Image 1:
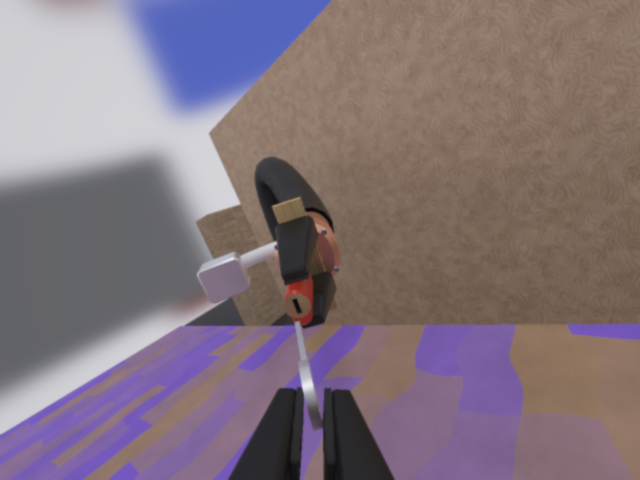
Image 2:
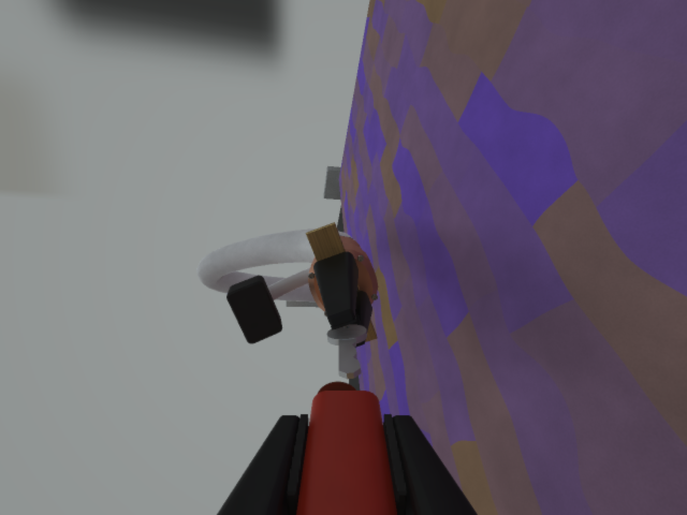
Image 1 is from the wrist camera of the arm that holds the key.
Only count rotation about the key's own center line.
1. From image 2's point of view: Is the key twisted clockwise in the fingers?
yes
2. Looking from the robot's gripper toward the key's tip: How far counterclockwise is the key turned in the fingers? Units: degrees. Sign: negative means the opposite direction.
14
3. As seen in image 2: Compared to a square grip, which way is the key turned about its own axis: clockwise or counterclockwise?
clockwise
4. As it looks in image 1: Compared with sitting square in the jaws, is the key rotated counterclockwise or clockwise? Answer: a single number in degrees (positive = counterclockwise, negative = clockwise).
14
